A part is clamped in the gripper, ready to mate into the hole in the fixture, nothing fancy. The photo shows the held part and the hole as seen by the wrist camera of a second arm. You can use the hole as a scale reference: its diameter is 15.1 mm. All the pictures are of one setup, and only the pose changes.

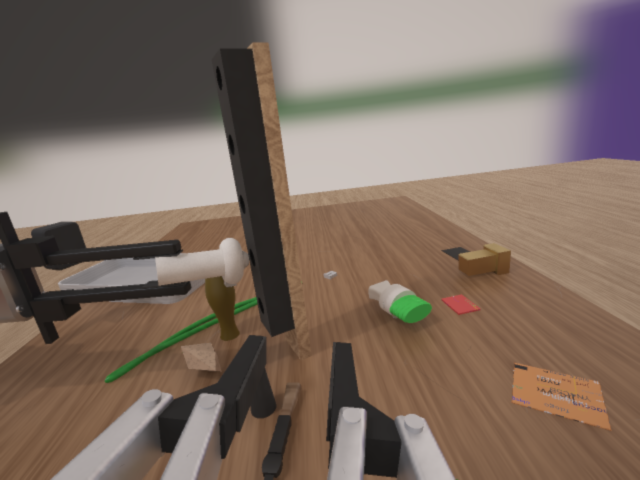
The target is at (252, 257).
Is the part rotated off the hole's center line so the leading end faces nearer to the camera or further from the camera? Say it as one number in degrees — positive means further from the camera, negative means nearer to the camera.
3

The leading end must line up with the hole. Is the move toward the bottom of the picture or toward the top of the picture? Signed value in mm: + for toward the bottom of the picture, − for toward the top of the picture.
0.0

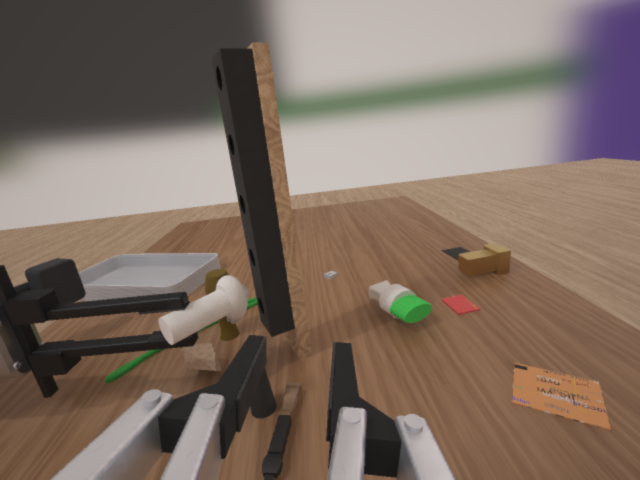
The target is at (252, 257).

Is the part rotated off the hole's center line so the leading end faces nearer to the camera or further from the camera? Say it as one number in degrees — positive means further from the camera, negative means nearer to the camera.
19

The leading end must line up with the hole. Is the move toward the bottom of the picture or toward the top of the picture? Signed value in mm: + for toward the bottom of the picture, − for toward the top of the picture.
-24.3

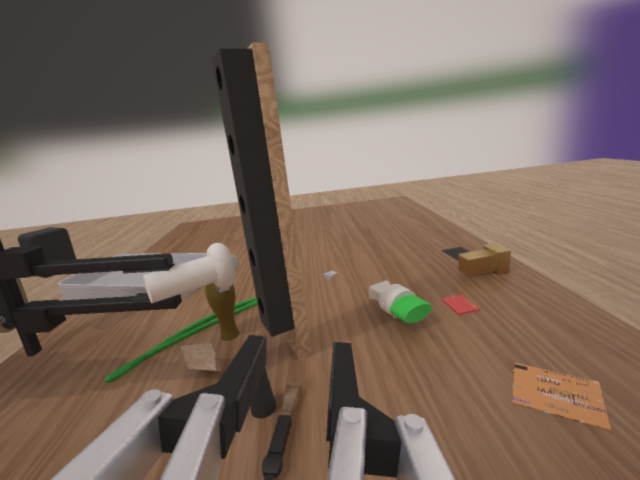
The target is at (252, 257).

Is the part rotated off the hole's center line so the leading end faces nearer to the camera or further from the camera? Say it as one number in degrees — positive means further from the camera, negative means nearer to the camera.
9

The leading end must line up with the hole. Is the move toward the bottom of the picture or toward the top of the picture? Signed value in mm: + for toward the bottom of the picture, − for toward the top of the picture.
0.6

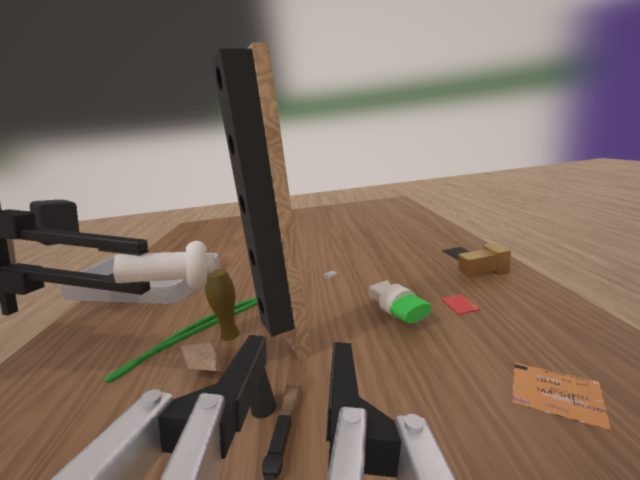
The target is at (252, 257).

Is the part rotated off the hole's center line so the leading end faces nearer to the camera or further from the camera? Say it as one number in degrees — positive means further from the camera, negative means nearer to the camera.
-3

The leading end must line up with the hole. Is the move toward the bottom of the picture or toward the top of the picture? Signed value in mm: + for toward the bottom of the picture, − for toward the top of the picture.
2.6

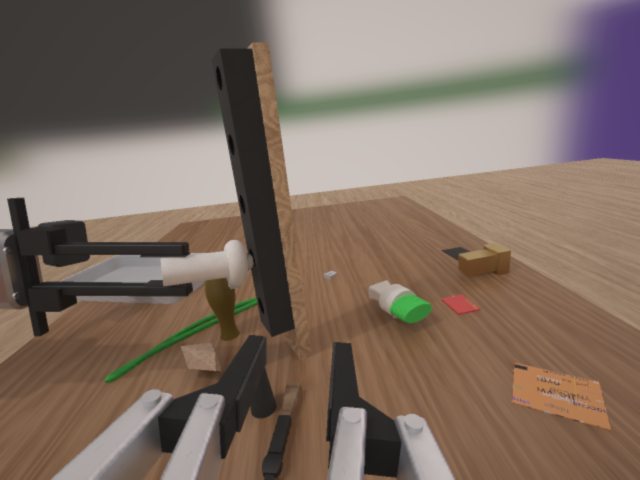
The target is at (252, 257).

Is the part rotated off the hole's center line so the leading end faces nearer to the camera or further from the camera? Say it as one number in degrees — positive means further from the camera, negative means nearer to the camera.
2

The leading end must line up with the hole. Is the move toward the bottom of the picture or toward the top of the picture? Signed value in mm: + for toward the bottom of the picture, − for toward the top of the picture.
-2.5

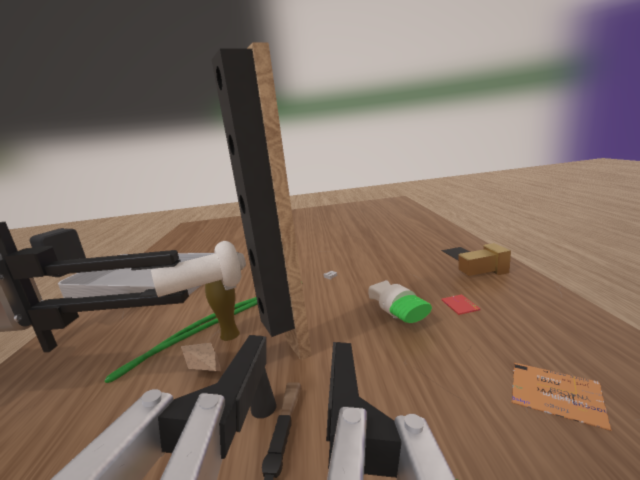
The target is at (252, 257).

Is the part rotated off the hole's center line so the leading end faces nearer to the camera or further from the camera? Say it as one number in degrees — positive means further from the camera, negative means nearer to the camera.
0

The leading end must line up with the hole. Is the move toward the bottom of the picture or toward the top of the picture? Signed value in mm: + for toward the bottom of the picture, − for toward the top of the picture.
0.0

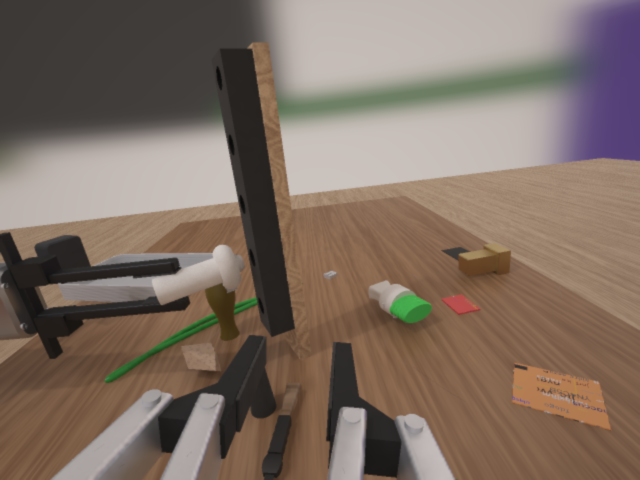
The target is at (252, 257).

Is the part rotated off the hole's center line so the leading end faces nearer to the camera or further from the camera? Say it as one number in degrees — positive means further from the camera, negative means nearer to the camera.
-2

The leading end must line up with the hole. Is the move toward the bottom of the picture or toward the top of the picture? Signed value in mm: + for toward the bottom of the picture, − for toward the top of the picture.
-1.0

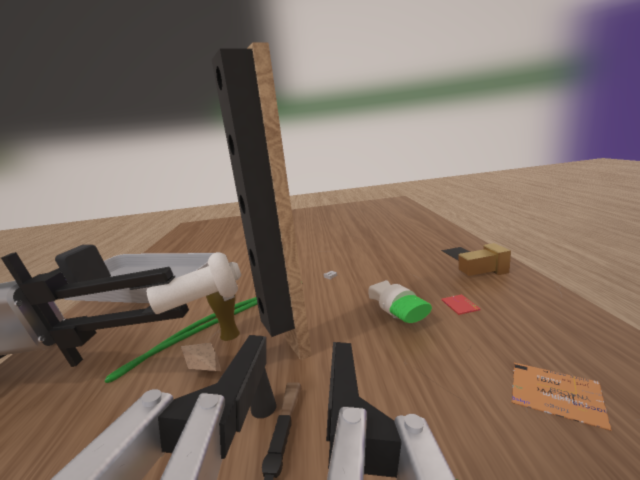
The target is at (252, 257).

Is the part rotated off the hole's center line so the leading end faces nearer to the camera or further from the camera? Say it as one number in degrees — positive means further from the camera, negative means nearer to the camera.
-8

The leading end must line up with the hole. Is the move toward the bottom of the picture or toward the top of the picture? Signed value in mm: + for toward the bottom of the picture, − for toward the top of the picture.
-6.1
